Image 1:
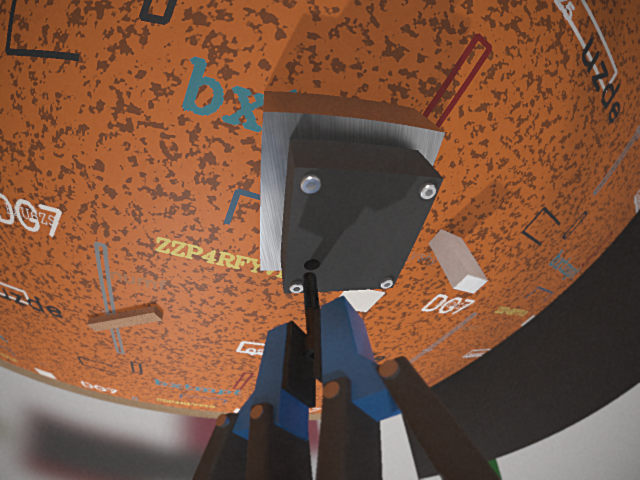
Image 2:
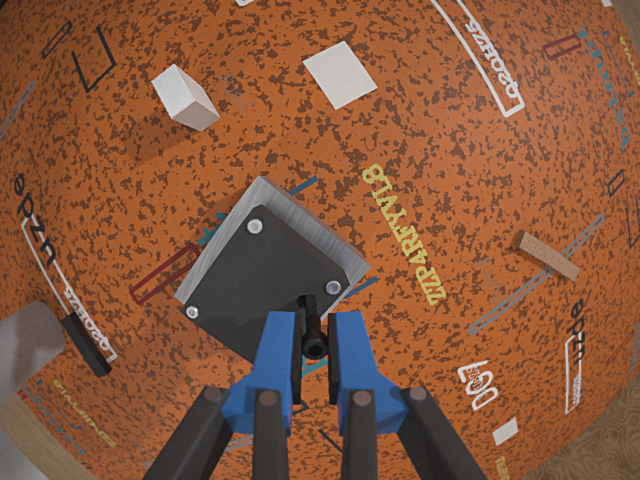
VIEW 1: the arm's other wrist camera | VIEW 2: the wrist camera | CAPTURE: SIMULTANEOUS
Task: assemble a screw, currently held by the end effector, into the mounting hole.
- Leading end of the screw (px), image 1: [309, 276]
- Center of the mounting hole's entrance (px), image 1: [312, 264]
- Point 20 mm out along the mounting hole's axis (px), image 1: [319, 304]
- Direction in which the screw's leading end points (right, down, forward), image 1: [-0.08, -0.66, 0.74]
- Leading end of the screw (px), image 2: [311, 299]
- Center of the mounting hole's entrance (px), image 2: [304, 301]
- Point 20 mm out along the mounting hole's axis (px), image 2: [303, 322]
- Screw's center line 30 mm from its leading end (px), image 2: [314, 338]
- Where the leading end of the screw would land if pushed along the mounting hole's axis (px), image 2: [311, 296]
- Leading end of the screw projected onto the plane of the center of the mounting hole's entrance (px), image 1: [308, 271]

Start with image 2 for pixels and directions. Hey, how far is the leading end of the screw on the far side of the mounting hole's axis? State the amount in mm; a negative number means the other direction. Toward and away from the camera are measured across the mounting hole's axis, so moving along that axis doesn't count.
-2.5

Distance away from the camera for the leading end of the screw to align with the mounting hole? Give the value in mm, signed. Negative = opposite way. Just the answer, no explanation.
2.5

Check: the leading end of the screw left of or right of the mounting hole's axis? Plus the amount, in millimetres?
Right, 3.4 mm

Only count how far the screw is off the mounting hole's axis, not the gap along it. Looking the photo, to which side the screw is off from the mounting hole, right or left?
Right

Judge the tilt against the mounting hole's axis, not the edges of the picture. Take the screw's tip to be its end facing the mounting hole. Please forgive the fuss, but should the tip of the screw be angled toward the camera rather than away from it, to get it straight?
No

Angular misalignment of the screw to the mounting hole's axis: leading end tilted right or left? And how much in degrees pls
Left, 1°

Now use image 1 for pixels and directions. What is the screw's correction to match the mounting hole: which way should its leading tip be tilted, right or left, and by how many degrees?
Left, 3 degrees

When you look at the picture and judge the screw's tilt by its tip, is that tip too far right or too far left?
The tip is too far right.
